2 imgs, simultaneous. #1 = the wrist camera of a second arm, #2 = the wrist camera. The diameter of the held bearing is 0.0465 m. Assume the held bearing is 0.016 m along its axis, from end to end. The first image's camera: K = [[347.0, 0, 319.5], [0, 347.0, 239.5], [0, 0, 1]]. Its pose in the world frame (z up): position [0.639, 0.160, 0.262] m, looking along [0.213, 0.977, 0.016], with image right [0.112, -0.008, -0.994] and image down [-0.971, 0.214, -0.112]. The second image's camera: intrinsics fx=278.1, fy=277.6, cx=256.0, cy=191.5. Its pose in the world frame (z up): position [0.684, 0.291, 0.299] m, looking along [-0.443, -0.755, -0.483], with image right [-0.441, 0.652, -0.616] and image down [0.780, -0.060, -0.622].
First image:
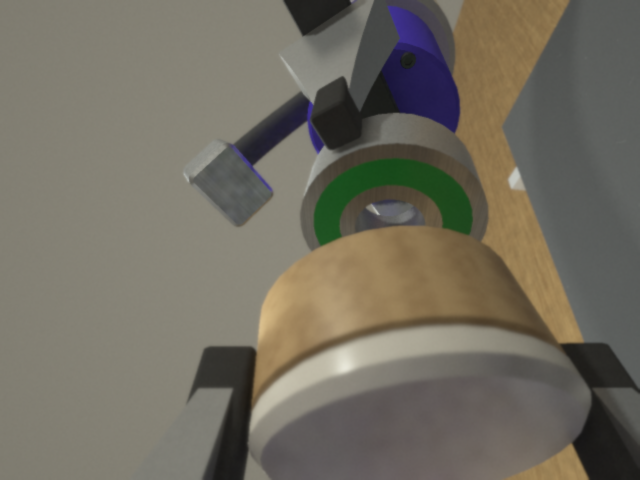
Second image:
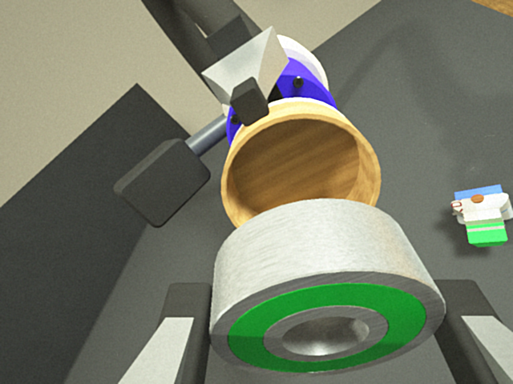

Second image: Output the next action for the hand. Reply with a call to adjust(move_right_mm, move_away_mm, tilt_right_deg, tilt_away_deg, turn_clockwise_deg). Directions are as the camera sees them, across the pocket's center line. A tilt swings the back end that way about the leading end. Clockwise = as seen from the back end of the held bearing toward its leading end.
adjust(1.5, -6.9, -2, -11, 0)
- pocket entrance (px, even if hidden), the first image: [385, 323]
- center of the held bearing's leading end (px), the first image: [389, 227]
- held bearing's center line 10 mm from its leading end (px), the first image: [389, 204]
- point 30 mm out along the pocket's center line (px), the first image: [363, 231]
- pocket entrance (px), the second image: [299, 192]
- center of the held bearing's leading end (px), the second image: [309, 269]
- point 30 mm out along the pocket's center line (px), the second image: [313, 257]
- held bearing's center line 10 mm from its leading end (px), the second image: [317, 307]
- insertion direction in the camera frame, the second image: [0.03, -0.49, 0.87]
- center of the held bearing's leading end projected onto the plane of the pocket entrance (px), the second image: [298, 211]
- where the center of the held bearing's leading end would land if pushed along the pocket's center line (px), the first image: [417, 310]
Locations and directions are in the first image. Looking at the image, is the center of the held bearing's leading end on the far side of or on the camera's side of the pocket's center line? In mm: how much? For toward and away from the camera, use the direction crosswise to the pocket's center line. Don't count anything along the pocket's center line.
1.7 mm to the camera's side
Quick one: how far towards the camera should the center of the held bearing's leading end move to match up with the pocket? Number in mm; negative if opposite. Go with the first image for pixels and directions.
-1.7
